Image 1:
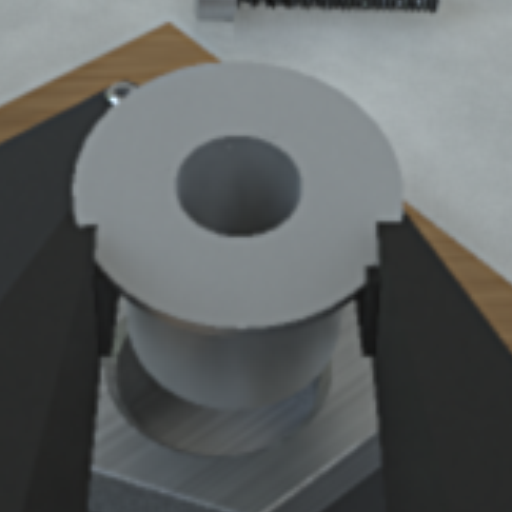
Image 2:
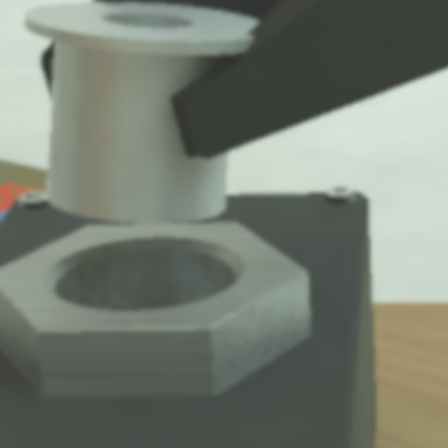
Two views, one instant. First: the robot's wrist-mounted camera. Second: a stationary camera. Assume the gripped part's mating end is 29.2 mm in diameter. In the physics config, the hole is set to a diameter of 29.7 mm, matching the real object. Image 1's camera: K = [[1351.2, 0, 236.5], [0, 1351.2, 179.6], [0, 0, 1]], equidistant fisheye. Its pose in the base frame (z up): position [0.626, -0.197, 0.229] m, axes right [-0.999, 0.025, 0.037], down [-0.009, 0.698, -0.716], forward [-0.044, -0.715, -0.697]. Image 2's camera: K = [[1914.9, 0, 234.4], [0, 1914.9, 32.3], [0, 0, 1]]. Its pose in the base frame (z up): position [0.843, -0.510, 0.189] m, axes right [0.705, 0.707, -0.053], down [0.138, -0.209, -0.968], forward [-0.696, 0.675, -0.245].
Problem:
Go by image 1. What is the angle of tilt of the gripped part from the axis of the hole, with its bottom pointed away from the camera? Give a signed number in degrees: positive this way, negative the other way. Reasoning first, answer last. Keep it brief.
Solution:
Bottom at (234, 315)
20 mm back along its center line: (237, 231)
If it were straight, that would be at (239, 213)
The difference has a component of 17.6 px toward the camera
At about 5.74 px/mm, that's 17.6 / 5.74 = 3.1 mm
Its rear end leans asin(3.1 / 20) = 9° that way, so its bottom points away from the camera
So: 9
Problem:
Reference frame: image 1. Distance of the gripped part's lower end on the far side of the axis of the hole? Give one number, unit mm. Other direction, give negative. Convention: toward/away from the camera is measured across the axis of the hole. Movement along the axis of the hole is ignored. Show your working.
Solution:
Image 1: bottom at (234, 315), hole at (218, 363)
Image 2: bottom at (135, 200), hole at (144, 272)
Let g be the gap along the axis, d the offset away from image 1's camera, and s the offset to the right in image 1
s ≈ 1.9 mm
In image 1 it looks 6.7 mm out along the axis: 0.62 g + 0.79 d - 0.01 s = 6.7
In image 2 it looks 11.7 mm out along the axis: 0.93 g - 0.22 d + 0.29 s = 11.7
Solving: g = 11.8 mm, d = -0.8 mm
So: -0.8
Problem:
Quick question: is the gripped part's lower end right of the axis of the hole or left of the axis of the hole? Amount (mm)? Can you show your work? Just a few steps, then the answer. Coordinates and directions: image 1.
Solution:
Bottom at (234, 315), hole at (218, 363)
Gap along the axis ≈ 11.8 mm
Pushed straight in, it lands at (231, 367)
Its miss has a component of 13.2 px right
Scale that way ≈ 6.97 px/mm
Offset = 13.2 / 6.97 = 1.9 mm
So: right, 1.9 mm
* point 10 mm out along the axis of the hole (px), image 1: (220, 319)
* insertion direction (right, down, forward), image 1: [-0.04, 0.72, 0.70]
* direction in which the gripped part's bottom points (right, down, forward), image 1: [-0.02, 0.60, 0.80]
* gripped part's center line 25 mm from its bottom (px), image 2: (145, 49)
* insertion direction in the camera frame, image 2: [0.05, 0.97, 0.24]
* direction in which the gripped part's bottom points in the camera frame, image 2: [-0.07, 0.99, 0.15]
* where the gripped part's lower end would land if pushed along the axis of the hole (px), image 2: (140, 268)
